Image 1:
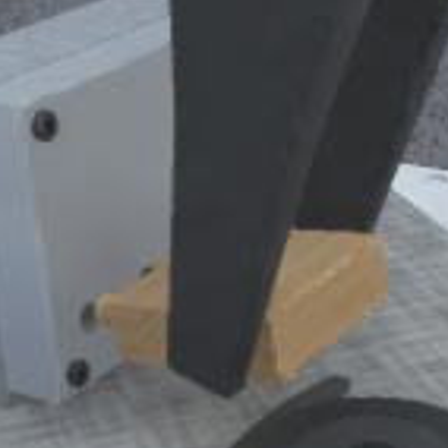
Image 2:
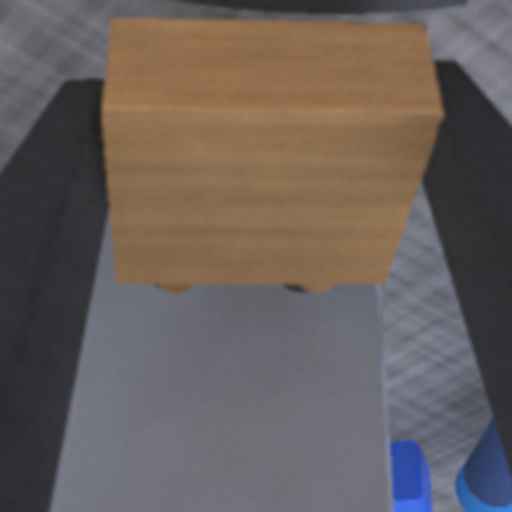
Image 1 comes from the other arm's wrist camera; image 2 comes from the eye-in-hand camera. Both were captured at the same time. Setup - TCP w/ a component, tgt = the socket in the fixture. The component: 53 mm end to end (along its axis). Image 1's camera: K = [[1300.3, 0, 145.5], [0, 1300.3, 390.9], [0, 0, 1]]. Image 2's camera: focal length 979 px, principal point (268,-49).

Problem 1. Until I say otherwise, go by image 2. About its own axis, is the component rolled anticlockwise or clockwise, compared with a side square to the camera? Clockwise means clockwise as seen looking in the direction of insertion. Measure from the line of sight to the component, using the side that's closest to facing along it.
Anticlockwise
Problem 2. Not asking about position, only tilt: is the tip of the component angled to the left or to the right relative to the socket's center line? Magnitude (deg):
Left, 4.3°
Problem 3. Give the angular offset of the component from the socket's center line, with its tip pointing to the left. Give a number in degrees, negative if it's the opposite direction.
4.3
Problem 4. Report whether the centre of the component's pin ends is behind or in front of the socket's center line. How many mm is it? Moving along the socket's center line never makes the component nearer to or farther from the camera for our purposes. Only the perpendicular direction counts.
In front, 5 mm
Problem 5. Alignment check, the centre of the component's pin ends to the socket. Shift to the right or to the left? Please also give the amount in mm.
Left, 2 mm
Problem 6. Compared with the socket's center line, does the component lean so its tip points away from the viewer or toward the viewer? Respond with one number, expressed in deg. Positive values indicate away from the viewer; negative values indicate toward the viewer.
8.2
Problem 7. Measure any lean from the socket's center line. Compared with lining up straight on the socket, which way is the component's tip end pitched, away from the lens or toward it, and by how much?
Away from the lens, 8.2°
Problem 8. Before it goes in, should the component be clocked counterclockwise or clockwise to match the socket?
clockwise
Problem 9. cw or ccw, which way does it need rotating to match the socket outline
cw
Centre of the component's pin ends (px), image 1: (135,287)
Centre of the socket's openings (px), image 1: (120,298)
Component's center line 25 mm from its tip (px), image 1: (222,296)
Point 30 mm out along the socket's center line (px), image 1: (232,322)
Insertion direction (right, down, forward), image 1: [-0.80, -0.21, 0.56]
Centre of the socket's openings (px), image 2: (235,271)
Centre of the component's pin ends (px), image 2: (246,274)
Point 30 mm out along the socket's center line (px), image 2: (228,147)
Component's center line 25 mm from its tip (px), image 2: (257,189)
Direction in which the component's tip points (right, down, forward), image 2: [-0.07, 0.70, 0.71]
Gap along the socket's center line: 7 mm
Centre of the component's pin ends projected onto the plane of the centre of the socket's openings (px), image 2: (247,299)
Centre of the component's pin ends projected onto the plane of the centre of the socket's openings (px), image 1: (111,282)
